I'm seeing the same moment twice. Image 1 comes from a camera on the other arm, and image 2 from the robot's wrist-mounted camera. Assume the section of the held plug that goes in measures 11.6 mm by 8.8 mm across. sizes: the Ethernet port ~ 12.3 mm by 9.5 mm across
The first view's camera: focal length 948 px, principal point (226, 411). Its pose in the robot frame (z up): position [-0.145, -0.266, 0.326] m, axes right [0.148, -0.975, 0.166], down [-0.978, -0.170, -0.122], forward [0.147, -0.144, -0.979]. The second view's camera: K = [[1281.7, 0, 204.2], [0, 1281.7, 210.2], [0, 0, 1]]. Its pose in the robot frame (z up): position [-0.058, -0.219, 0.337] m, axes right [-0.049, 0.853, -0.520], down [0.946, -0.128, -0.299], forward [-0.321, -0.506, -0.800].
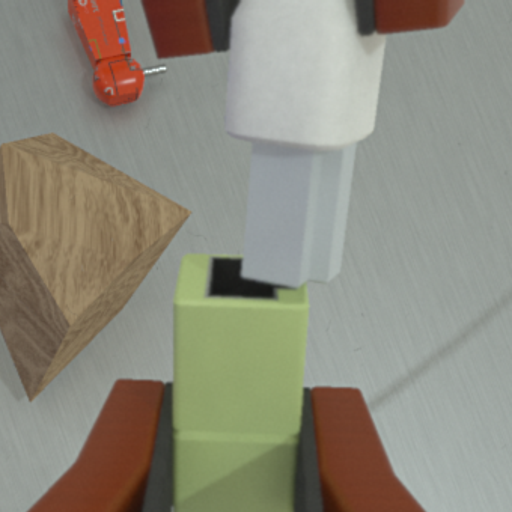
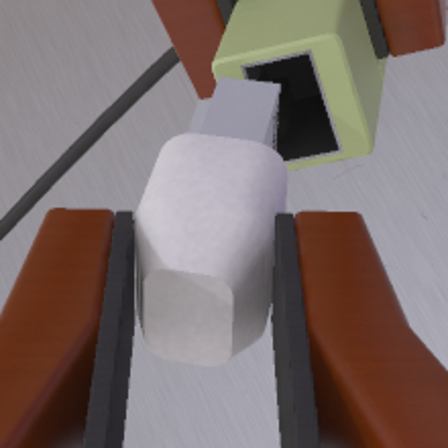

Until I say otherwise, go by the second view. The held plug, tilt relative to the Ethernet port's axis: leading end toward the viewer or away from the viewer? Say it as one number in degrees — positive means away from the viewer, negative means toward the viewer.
-5
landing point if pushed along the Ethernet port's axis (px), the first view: (286, 278)
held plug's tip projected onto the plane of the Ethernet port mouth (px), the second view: (249, 119)
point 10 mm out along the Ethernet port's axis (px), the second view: (280, 155)
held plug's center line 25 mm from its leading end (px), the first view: (311, 34)
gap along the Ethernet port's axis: 1 mm
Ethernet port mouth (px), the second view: (292, 109)
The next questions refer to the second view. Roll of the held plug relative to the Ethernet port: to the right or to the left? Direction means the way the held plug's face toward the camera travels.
right
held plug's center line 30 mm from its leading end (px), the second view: (192, 303)
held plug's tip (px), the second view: (248, 123)
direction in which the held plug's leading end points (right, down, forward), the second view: [0.20, -0.61, 0.77]
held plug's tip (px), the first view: (287, 270)
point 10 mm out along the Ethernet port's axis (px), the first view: (245, 190)
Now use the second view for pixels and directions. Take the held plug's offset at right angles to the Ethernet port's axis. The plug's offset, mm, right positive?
-4 mm
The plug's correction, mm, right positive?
4 mm
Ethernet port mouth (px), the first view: (242, 277)
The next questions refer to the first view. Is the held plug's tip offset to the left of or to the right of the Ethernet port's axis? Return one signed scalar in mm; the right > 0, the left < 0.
5
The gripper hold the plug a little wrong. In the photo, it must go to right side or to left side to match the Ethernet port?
Left side
